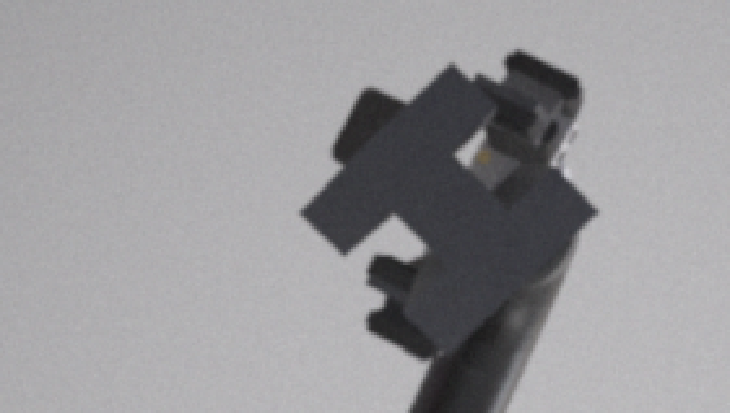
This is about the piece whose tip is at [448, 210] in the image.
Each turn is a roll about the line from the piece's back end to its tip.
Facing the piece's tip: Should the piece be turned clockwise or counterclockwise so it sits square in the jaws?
counterclockwise
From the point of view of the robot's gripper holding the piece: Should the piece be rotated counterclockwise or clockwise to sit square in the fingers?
clockwise
